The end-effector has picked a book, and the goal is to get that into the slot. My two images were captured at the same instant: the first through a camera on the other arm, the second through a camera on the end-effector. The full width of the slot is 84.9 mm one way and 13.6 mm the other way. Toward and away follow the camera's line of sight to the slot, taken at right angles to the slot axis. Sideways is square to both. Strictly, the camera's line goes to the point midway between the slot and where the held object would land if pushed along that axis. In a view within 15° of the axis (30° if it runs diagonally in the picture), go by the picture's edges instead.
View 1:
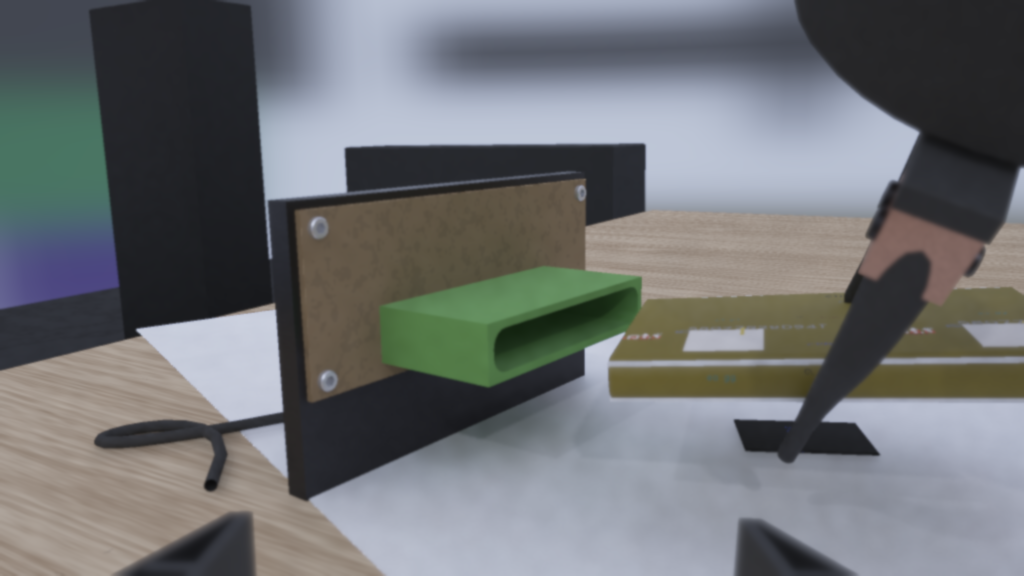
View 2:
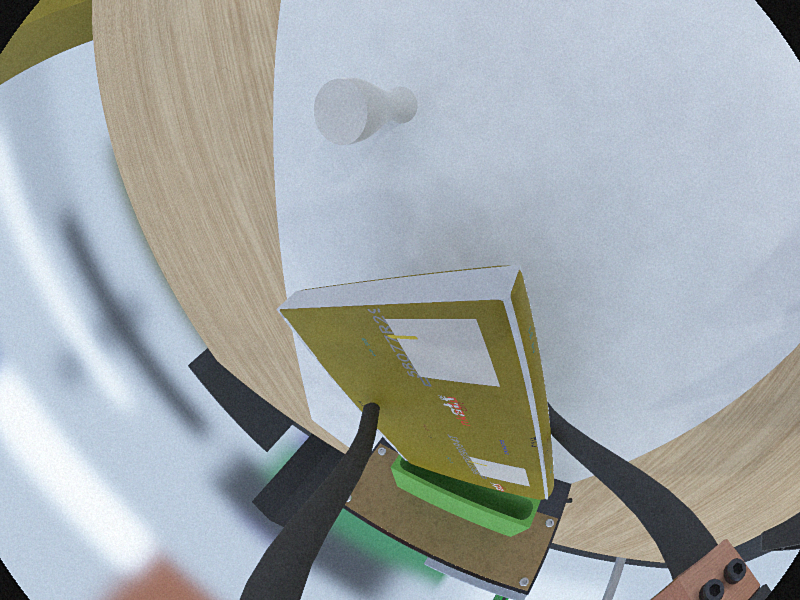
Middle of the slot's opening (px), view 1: (574, 325)
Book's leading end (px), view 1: (631, 343)
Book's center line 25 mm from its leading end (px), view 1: (713, 341)
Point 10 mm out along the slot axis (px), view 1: (600, 329)
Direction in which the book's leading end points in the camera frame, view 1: [-0.95, 0.04, 0.30]
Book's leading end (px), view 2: (474, 472)
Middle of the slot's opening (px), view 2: (465, 486)
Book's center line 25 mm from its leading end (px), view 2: (460, 452)
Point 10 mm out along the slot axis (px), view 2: (467, 482)
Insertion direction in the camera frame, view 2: [0.09, 0.77, 0.63]
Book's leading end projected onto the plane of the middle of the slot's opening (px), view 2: (469, 483)
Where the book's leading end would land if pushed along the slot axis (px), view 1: (572, 333)
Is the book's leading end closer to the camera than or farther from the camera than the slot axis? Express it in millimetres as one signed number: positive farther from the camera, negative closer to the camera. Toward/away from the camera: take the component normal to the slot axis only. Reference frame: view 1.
0
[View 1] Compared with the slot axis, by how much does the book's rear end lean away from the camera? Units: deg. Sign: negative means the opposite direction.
19
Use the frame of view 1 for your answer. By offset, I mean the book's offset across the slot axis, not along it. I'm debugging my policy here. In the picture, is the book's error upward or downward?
Downward
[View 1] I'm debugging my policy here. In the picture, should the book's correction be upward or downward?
Upward
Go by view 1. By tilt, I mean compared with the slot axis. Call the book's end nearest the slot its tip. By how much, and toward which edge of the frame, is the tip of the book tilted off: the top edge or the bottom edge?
10° toward the bottom edge
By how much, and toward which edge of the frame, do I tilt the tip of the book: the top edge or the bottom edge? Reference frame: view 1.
10° toward the top edge
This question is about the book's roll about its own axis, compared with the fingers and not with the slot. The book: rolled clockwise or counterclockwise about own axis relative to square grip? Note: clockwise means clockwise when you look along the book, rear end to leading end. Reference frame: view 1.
Clockwise
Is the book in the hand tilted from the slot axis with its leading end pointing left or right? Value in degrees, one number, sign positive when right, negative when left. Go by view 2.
21
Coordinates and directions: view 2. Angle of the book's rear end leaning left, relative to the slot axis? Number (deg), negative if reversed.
21
